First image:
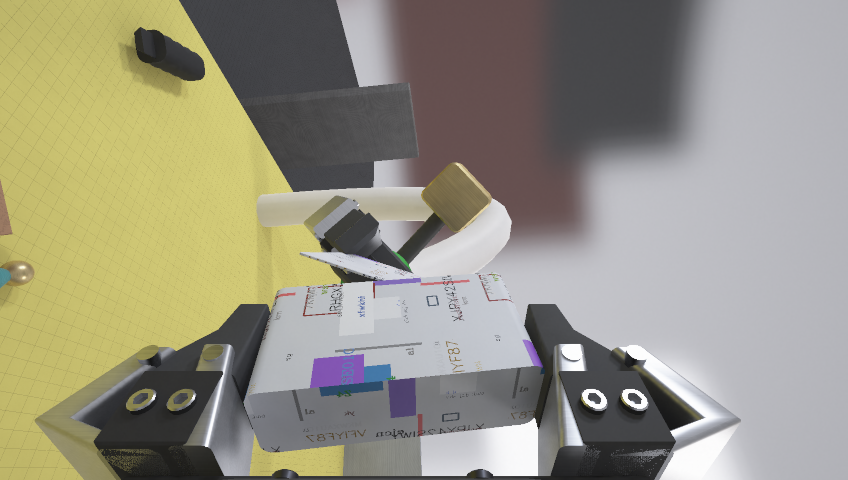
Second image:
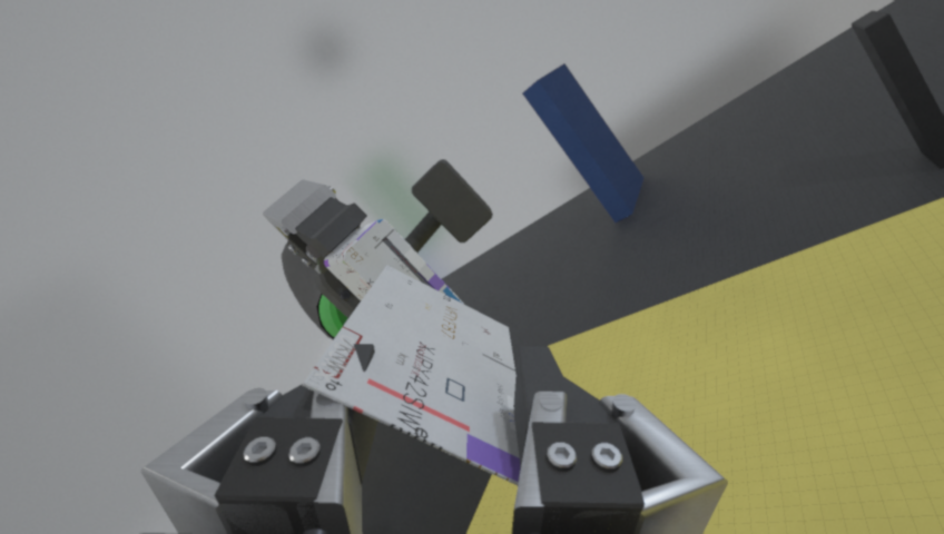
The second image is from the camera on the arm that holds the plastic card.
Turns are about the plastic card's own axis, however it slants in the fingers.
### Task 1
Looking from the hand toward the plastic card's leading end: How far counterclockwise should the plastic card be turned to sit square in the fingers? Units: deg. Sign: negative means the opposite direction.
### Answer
+28.1
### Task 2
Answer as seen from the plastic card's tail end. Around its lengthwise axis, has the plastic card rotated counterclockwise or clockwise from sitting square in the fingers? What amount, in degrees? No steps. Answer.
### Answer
Clockwise, 28.1 degrees
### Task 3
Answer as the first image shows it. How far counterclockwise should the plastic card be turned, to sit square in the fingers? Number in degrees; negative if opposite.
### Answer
-28.1
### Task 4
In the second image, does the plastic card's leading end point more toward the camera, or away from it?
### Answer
Away
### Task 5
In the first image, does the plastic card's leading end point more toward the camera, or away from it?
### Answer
Toward
